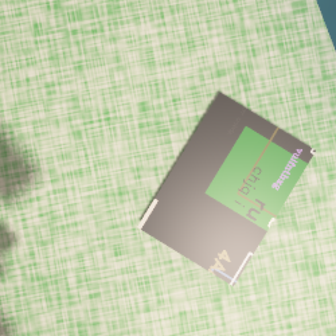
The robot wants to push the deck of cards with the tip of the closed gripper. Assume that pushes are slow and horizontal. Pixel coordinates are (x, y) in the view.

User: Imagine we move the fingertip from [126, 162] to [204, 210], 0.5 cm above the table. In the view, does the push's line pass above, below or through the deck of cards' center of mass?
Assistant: Below it

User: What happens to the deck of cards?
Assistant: It slides, and turns counterclockwise by about 25° (seen from above).
